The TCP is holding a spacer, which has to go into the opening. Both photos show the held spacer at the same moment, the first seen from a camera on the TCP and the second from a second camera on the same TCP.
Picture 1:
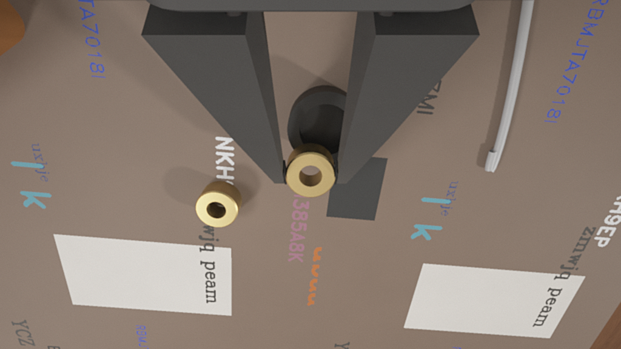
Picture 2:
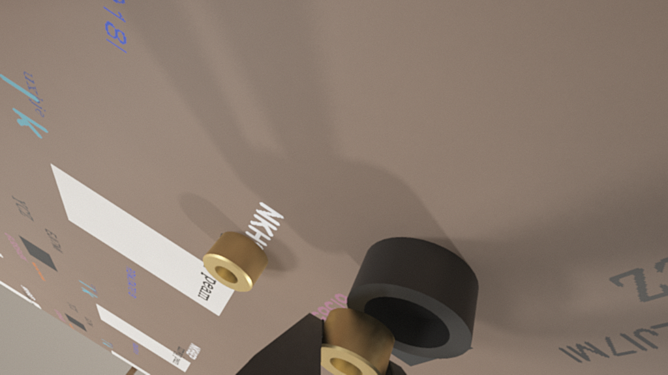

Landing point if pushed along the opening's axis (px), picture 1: (310, 165)
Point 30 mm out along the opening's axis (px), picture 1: (328, 148)
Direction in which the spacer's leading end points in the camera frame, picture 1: [0.00, -0.42, 0.91]
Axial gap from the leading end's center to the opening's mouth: 0 mm
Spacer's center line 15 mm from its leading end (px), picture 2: (346, 365)
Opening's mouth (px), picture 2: (405, 323)
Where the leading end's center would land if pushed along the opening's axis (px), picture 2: (360, 328)

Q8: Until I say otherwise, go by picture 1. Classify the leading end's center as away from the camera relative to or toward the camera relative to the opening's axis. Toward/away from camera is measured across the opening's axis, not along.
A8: Away
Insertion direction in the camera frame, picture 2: [0.39, -0.63, 0.67]
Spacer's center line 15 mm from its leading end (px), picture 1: (310, 175)

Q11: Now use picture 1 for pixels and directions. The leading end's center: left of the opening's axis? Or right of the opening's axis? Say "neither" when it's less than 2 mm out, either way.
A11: Left

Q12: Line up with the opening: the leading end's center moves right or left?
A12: Right
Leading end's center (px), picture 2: (360, 329)
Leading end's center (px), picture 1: (310, 165)
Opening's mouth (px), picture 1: (325, 130)
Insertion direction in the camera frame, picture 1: [0.00, -0.42, 0.91]
